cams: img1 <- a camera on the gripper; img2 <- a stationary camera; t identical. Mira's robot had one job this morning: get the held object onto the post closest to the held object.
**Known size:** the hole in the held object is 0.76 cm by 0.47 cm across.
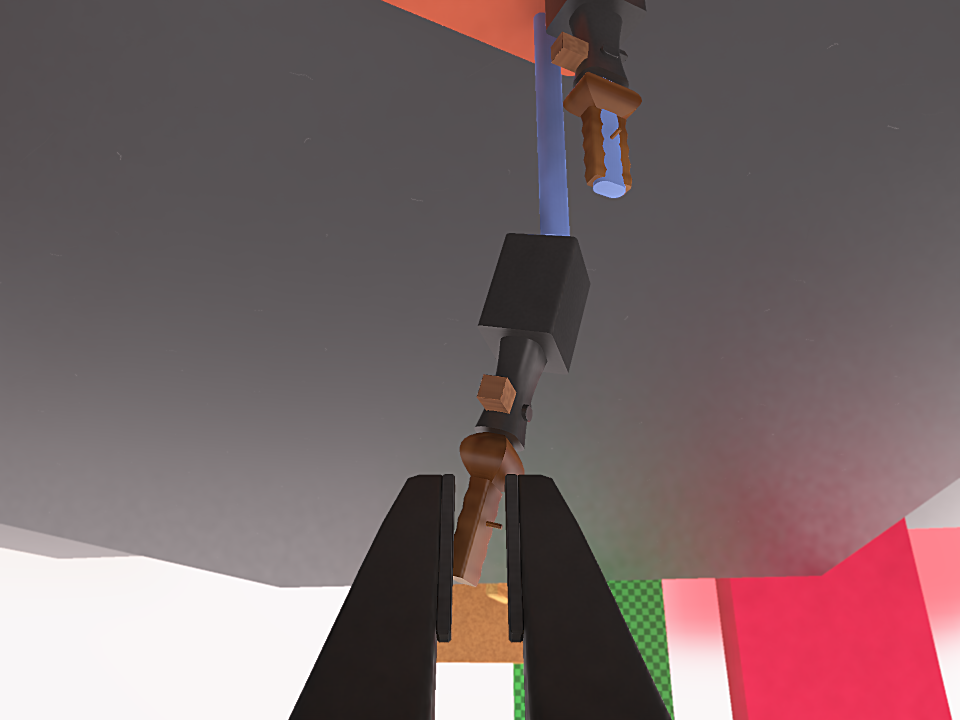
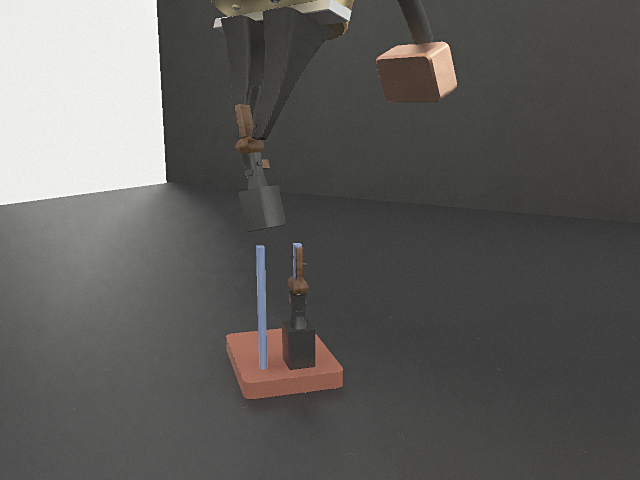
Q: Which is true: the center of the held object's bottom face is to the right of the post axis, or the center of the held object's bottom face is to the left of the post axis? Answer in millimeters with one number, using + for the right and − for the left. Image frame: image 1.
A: -1.4

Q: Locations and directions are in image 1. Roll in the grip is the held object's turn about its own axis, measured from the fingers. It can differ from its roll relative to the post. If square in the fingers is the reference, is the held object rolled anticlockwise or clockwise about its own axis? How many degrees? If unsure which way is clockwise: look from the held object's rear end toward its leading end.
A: Anticlockwise, 17 degrees

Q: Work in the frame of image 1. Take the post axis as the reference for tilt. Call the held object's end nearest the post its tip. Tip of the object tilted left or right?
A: Right

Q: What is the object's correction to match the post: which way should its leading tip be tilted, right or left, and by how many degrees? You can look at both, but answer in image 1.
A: Left, 15 degrees

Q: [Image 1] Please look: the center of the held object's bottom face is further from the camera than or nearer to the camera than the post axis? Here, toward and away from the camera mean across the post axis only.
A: Nearer

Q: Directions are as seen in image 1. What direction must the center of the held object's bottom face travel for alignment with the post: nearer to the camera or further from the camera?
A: Further

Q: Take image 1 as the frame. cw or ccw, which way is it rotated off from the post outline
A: cw

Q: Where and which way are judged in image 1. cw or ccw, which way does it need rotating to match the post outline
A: ccw
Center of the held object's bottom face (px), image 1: (549, 259)
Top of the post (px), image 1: (555, 240)
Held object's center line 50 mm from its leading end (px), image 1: (487, 483)
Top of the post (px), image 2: (260, 246)
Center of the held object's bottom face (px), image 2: (266, 228)
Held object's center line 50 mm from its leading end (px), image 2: (248, 138)
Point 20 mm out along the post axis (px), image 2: (259, 209)
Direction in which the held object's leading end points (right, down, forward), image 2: [0.19, 0.98, 0.02]
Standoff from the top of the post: 8.7 mm
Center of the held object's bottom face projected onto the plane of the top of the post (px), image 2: (266, 244)
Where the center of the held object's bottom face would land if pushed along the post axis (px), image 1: (548, 225)

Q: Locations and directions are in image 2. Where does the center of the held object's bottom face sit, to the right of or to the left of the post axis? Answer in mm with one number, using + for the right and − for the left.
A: 3.5

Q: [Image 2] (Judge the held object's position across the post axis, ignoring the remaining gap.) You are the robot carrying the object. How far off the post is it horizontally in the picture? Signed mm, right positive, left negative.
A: +3.5 mm
